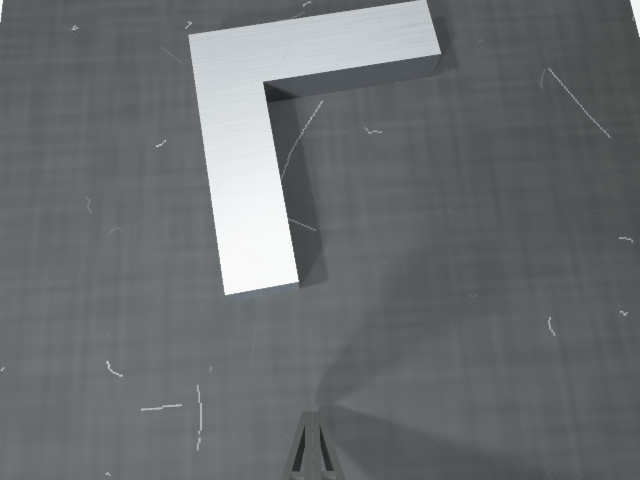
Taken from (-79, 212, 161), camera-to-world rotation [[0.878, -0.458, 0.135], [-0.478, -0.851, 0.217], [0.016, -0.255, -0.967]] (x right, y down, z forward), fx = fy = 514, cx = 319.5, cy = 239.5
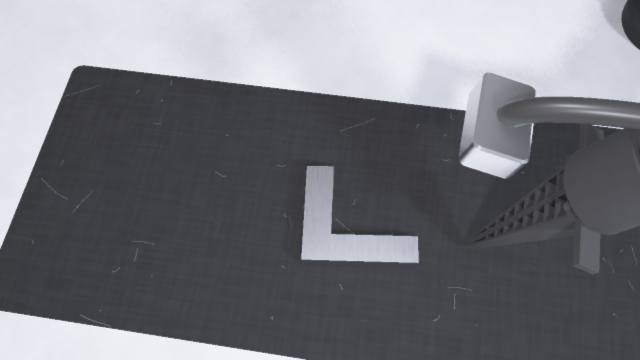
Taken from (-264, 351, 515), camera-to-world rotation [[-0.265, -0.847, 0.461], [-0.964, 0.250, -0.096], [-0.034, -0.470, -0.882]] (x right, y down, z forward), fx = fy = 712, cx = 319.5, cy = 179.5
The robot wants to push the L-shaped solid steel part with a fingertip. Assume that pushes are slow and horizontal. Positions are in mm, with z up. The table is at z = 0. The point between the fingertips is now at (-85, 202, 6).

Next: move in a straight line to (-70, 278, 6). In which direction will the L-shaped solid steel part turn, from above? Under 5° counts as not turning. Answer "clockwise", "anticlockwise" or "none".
clockwise
